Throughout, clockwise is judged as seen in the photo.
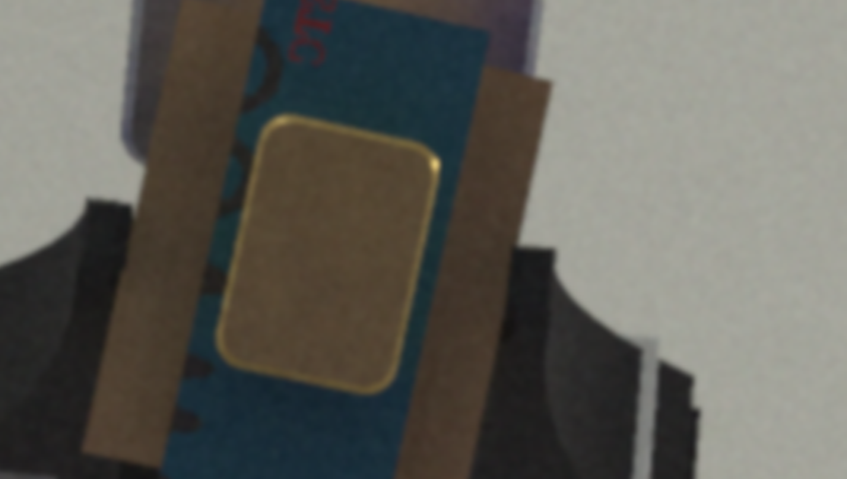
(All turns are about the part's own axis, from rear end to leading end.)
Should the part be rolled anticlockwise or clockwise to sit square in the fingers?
anticlockwise
